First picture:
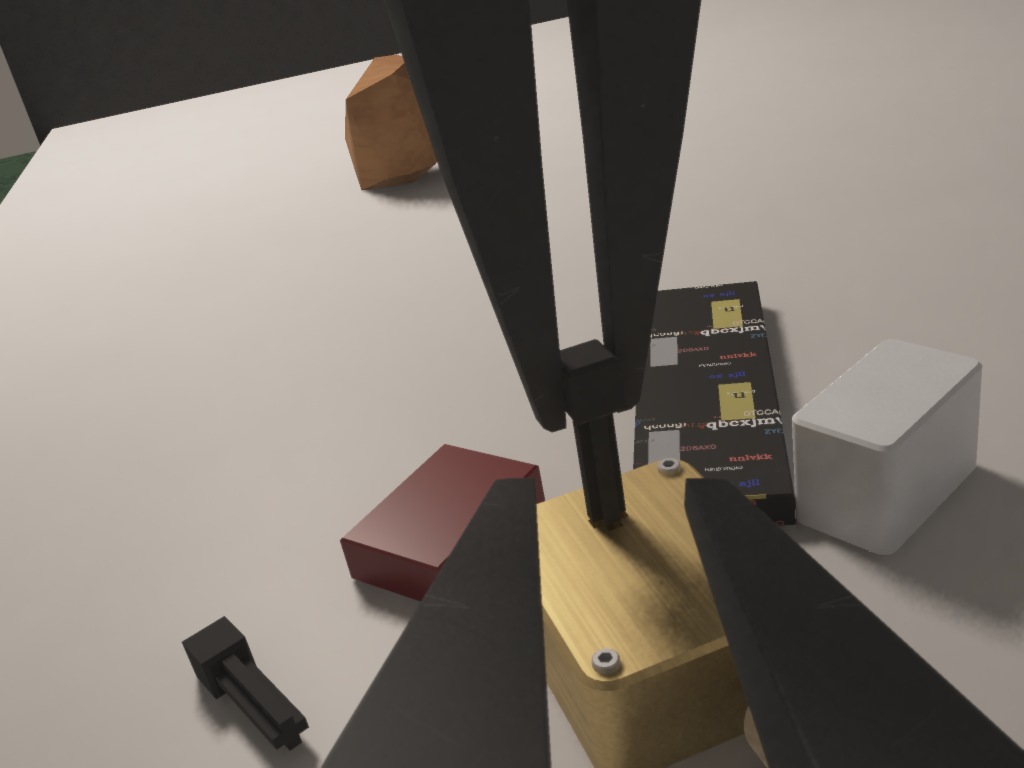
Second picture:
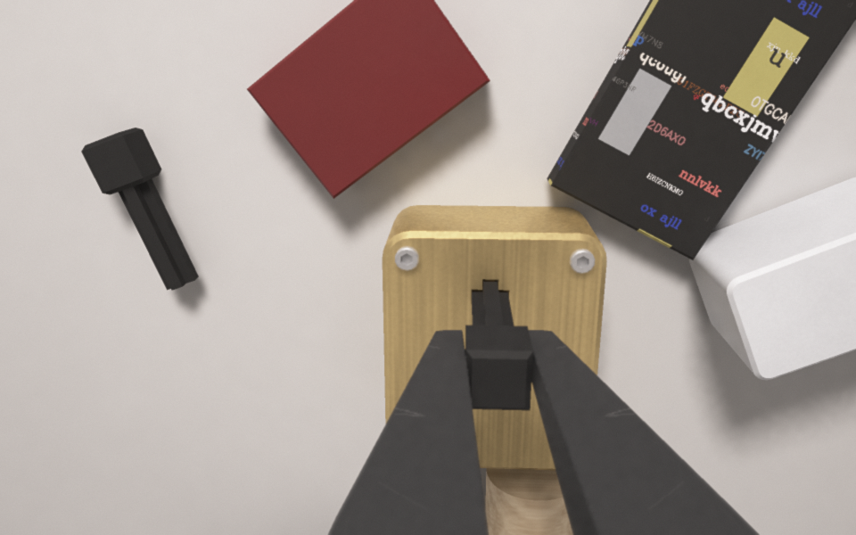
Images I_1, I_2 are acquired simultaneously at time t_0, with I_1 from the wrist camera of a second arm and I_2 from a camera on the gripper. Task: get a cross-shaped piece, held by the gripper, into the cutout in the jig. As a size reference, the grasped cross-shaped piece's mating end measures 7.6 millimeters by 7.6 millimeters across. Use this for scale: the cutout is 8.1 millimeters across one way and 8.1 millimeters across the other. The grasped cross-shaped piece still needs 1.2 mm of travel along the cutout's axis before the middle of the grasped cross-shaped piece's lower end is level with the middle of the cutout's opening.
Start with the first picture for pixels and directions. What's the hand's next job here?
It's lined up and straight, so guide it straight in.
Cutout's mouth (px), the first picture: (608, 518)
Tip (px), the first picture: (606, 513)
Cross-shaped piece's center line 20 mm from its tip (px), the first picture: (595, 433)
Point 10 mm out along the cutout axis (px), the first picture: (602, 479)
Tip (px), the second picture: (489, 298)
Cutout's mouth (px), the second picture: (490, 297)
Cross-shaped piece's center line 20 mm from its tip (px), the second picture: (493, 337)
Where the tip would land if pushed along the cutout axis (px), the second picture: (489, 296)
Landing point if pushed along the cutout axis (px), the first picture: (607, 517)
